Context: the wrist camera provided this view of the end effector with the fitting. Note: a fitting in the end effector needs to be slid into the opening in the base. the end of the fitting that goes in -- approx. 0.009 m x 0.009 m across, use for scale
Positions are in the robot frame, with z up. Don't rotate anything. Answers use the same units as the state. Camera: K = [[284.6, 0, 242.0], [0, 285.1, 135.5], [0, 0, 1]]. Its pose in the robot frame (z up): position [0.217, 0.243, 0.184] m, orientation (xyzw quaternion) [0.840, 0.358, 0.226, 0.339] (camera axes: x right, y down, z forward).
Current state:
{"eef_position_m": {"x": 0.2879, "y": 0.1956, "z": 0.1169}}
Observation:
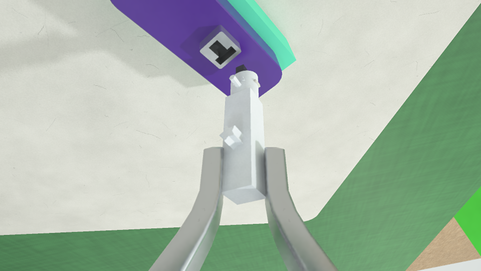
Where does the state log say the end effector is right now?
{"x": 0.2879, "y": 0.1956, "z": 0.1169}
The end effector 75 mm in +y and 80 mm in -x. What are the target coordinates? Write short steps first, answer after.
Now at {"x": 0.2879, "y": 0.1956, "z": 0.1169}
Move by {"x": -0.0800, "y": 0.0750, "z": 0.0000}
x: 0.2879 - 0.0800 = 0.2079
y: 0.1956 + 0.0750 = 0.2706
z: 0.1169 + 0.0000 = 0.1169
Final answer: {"x": 0.2079, "y": 0.2706, "z": 0.1169}
